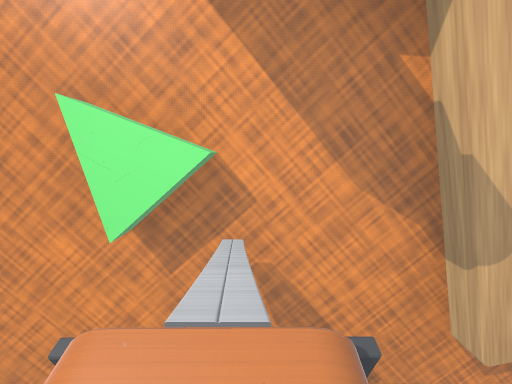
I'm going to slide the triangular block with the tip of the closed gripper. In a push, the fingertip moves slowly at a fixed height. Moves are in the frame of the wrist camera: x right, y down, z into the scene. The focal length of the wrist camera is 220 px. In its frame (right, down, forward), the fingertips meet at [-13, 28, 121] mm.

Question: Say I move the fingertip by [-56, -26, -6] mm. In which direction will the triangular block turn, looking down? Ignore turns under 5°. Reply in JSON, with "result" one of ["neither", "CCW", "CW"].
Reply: {"result": "CW"}
